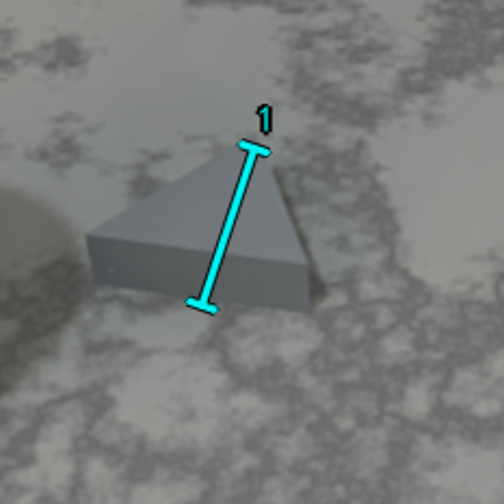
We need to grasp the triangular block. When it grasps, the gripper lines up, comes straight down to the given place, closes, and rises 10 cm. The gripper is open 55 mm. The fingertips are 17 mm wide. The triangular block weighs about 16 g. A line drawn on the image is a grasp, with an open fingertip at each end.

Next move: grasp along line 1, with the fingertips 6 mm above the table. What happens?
It's held firmly, and lifts cleanly.
